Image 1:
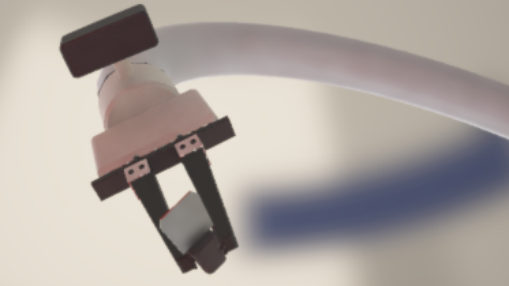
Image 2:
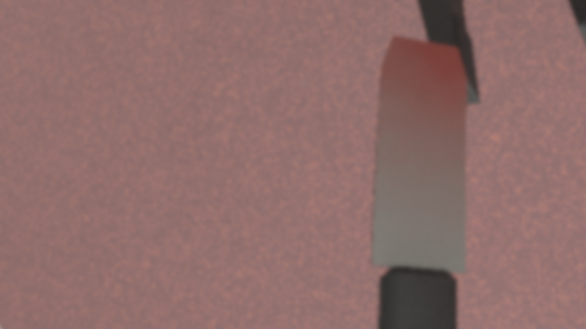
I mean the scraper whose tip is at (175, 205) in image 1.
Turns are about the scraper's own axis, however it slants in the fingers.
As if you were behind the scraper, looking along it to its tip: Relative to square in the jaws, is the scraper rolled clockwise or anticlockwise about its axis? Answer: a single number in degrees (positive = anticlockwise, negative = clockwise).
-19.0
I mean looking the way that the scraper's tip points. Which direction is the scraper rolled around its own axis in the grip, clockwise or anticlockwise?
clockwise
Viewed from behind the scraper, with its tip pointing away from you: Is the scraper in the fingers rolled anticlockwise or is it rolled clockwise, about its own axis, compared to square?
clockwise
